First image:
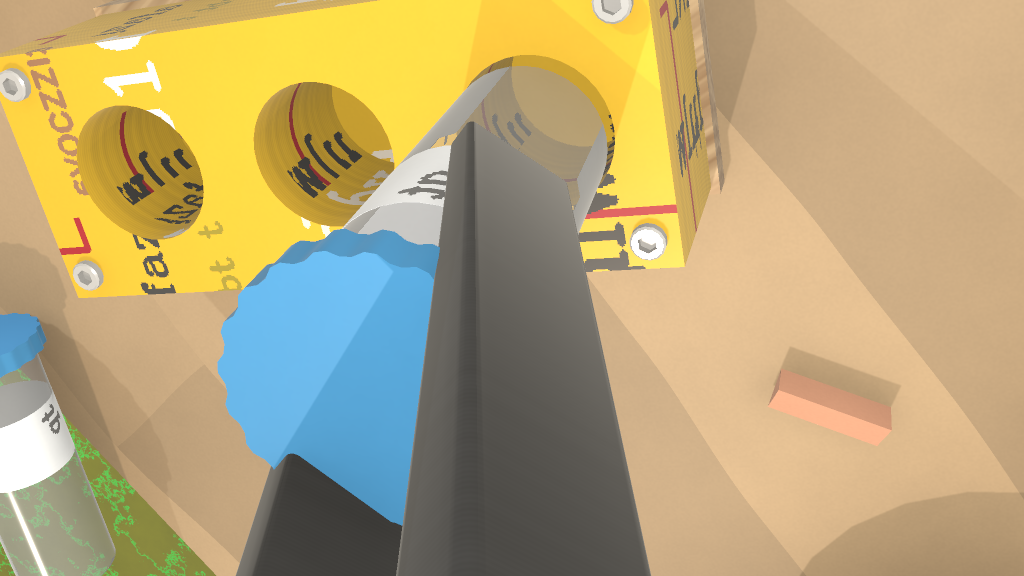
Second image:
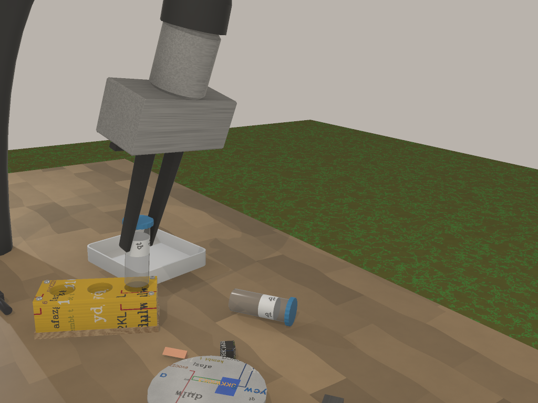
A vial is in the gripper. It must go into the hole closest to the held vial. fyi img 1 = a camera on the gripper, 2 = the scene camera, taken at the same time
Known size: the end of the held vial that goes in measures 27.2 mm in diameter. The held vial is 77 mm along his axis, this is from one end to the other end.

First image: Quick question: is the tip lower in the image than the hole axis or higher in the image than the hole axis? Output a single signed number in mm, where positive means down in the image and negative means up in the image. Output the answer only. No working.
-0.3

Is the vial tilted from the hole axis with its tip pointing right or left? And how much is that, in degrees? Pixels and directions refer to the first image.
left, 3 degrees

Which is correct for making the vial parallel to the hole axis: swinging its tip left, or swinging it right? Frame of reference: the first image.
right

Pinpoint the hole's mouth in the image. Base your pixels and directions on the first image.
(533, 136)

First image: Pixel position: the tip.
(527, 144)

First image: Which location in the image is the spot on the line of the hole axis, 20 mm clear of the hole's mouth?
(500, 178)

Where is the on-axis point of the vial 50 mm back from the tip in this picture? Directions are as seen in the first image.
(442, 279)

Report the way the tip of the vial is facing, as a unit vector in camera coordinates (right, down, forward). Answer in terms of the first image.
[0.23, -0.45, 0.86]

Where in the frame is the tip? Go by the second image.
(136, 282)

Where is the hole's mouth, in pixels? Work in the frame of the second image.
(136, 286)

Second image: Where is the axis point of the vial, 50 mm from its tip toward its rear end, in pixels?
(137, 242)

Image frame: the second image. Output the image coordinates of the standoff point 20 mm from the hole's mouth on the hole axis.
(136, 270)

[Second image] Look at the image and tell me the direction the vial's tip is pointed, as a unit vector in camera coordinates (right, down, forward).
[-0.09, 0.95, 0.31]

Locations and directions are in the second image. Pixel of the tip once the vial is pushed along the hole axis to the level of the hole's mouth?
(136, 286)

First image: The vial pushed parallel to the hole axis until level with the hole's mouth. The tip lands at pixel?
(535, 134)
